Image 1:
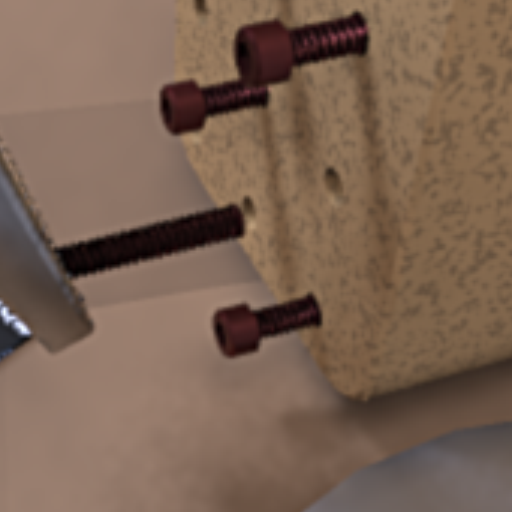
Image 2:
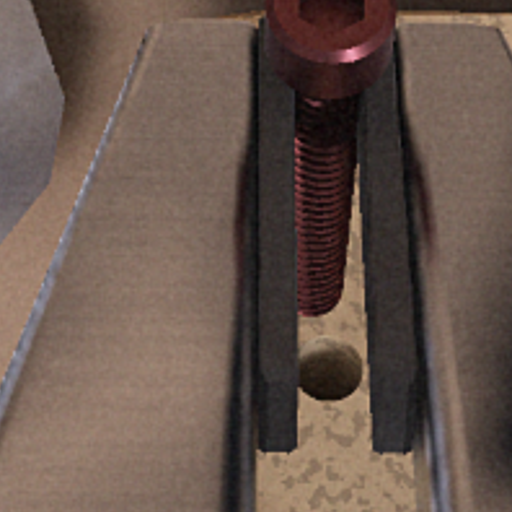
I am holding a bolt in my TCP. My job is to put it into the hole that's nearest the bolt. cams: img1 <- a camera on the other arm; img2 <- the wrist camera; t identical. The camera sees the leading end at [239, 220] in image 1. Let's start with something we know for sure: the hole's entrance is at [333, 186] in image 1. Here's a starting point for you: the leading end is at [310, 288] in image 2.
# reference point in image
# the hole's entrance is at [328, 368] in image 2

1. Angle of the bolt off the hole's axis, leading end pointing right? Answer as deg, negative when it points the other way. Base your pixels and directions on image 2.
0.0
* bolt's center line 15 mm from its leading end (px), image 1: [108, 252]
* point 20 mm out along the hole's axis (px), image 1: [165, 227]
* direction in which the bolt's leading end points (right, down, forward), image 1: [0.95, -0.25, 0.20]
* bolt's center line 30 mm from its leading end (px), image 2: [329, 24]
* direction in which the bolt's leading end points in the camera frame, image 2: [0.00, 0.52, 0.85]
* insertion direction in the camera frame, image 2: [0.00, 0.52, 0.85]
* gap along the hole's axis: 12.0 mm
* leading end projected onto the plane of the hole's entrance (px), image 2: [304, 366]
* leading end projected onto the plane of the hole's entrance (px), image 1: [339, 195]
